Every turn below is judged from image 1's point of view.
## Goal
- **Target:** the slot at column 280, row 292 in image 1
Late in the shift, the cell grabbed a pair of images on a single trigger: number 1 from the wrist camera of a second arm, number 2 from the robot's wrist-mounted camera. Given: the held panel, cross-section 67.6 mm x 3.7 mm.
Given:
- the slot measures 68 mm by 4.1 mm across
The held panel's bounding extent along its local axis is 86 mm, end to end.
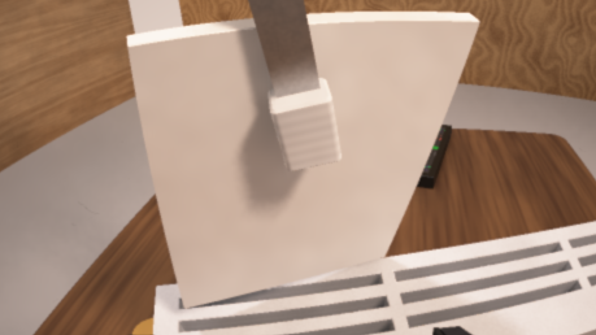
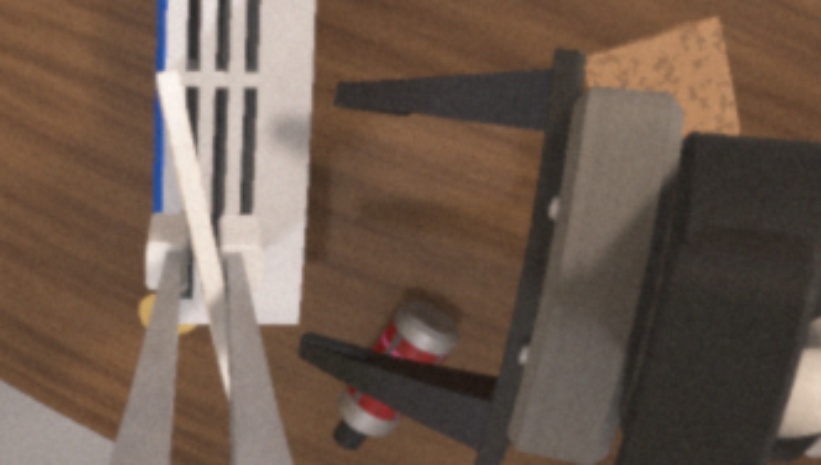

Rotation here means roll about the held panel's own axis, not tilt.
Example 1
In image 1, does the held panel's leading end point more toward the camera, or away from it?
away
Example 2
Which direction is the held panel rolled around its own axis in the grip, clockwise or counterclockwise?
counterclockwise
